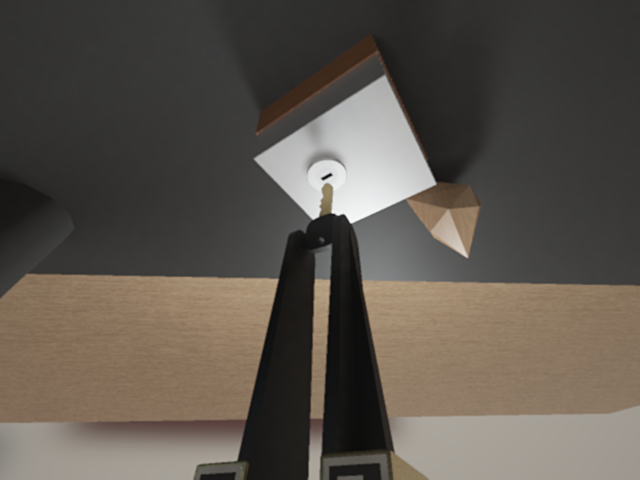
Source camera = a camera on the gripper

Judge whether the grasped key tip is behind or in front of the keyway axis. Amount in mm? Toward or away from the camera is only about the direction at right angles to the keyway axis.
0 mm
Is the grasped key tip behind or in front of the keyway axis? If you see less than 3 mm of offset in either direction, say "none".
none
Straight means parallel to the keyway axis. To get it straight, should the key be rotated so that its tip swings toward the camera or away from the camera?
Away from the camera
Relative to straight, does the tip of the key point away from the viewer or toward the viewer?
toward
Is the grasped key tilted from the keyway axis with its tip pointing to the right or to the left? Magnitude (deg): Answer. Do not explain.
right, 6°
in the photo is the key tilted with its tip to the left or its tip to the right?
right
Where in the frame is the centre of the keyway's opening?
(326, 176)
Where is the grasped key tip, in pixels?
(327, 184)
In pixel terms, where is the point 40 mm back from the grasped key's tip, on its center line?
(322, 243)
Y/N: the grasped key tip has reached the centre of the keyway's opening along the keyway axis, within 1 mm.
no
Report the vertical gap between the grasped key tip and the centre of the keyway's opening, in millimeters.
7 mm
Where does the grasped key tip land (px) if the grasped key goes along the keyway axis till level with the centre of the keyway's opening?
(326, 176)
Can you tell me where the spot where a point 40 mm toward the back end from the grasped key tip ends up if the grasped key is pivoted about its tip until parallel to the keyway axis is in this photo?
(331, 237)
